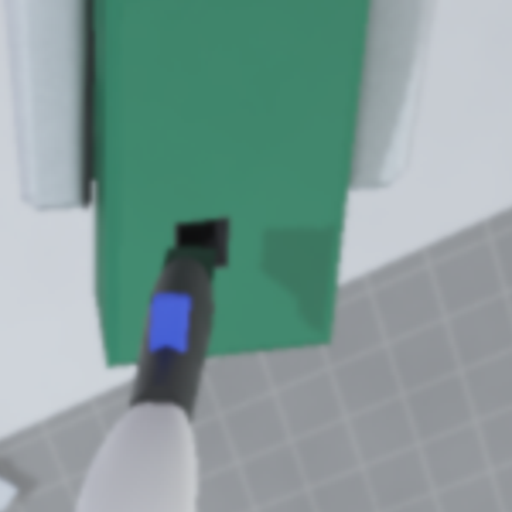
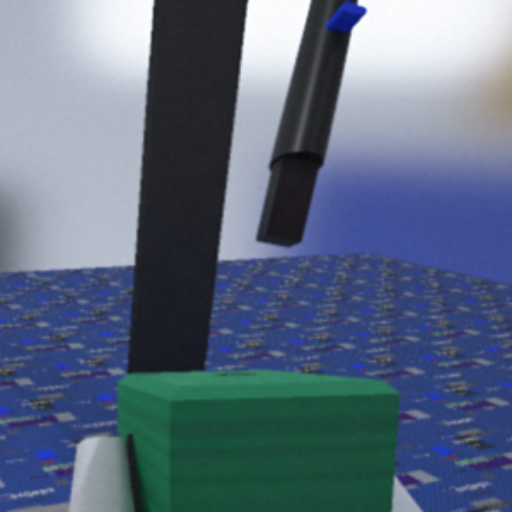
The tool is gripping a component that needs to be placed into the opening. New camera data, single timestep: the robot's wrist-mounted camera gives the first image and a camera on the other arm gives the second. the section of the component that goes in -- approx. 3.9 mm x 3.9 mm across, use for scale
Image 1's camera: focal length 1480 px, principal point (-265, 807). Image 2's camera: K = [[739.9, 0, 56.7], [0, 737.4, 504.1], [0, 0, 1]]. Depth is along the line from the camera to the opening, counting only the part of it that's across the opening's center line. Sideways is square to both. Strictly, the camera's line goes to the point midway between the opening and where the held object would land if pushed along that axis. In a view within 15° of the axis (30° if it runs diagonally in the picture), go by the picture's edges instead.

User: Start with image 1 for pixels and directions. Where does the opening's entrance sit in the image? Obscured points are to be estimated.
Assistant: (201, 245)

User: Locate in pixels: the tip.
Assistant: (190, 270)

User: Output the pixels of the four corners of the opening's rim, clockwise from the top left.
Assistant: (176, 224), (228, 218), (226, 266), (175, 272)

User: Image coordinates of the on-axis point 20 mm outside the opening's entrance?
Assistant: (233, 356)

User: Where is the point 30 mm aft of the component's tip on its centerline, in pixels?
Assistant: (146, 480)

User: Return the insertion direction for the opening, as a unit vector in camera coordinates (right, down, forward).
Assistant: [0.09, -0.71, 0.70]

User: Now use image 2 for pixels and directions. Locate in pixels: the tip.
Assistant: (277, 242)

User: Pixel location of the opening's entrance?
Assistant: (235, 374)

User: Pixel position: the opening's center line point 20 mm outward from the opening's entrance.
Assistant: (240, 191)

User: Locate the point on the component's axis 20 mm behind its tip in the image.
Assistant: (325, 39)

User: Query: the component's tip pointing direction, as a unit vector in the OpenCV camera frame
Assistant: [-0.18, 0.96, 0.19]

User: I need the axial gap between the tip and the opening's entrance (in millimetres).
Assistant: 14 mm

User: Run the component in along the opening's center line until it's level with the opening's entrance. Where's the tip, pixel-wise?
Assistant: (273, 375)

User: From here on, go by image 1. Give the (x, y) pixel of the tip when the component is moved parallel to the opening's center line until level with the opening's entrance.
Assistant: (170, 197)

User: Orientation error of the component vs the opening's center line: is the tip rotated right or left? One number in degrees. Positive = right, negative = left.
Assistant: +12

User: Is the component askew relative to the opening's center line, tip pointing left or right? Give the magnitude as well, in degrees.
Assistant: right, 12°

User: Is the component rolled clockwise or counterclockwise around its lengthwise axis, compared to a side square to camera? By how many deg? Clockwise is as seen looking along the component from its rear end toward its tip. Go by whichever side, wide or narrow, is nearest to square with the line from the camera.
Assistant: counterclockwise, 6°

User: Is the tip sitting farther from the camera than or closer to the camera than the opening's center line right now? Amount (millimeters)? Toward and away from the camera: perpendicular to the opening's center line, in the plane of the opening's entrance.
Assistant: closer, 5 mm

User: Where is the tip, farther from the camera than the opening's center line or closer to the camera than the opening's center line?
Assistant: closer

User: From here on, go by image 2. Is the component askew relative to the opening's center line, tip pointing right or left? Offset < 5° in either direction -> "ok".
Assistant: left

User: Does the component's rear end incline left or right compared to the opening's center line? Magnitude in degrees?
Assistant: right, 11°
